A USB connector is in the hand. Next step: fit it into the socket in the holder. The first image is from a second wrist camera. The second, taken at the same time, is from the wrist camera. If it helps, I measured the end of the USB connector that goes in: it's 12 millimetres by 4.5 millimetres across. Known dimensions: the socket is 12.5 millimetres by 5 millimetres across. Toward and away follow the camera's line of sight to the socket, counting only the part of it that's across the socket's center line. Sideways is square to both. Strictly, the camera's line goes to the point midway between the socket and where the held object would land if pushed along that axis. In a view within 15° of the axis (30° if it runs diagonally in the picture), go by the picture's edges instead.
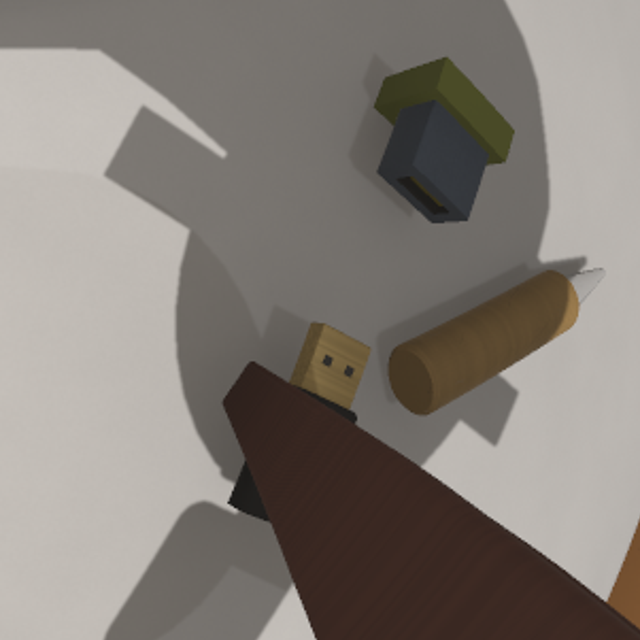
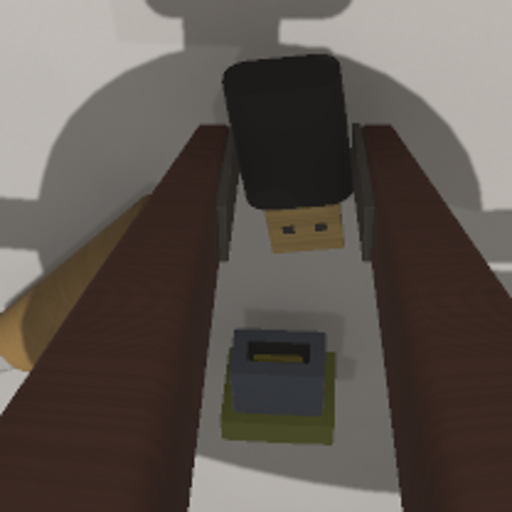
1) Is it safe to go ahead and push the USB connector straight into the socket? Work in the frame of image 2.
Not yet. Swing the USB connector's tail end 7.3° right, pivoting on its tip. Twist it 2.8° clockwise, as seen from its tail end. Move the USB connector 5.3 mm left. Then slide it straight in.
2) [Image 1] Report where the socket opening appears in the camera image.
(423, 195)
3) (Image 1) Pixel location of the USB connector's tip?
(342, 334)
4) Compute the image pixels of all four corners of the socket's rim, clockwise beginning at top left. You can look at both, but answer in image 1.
(394, 178), (412, 175), (450, 213), (433, 214)
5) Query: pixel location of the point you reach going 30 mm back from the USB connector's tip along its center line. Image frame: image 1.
(280, 492)
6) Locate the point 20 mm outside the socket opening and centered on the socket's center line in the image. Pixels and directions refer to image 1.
(388, 284)
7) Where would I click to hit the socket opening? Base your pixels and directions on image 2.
(278, 352)
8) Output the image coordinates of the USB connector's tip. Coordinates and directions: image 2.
(308, 242)
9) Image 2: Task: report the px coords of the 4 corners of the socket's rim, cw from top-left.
(248, 340), (310, 343), (309, 363), (245, 360)
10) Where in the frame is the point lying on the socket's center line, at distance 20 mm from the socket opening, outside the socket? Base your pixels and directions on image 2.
(277, 290)
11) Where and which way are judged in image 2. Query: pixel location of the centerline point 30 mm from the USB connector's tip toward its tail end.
(285, 101)
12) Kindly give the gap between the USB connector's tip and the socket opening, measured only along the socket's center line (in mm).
33.5 mm
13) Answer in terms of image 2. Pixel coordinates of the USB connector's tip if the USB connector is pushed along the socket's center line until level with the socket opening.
(305, 353)
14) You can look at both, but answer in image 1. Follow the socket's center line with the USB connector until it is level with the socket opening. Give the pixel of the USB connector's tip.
(406, 180)
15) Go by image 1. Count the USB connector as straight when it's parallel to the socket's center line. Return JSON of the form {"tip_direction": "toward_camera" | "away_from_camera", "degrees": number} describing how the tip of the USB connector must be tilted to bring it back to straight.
{"tip_direction": "away_from_camera", "degrees": 5.1}
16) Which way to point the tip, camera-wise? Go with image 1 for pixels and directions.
Away from the camera.
